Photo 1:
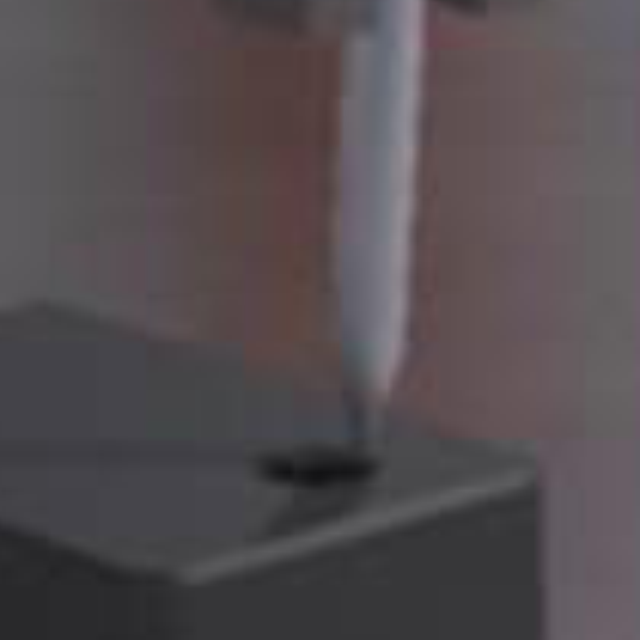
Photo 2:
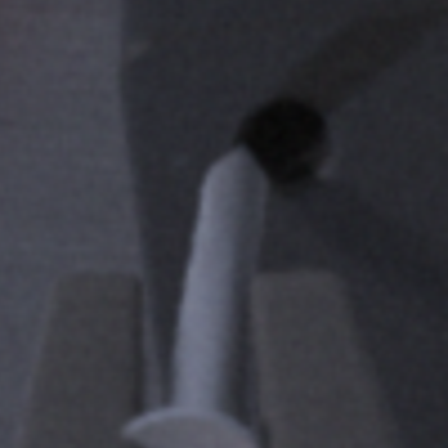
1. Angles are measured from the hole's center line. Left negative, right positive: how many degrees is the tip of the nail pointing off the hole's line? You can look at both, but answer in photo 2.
6°

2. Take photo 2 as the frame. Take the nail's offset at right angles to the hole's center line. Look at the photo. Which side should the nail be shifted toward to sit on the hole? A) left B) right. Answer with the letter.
B

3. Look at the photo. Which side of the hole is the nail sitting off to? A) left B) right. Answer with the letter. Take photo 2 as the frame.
A

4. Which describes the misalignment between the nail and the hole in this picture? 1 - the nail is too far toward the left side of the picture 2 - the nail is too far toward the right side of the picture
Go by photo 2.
1
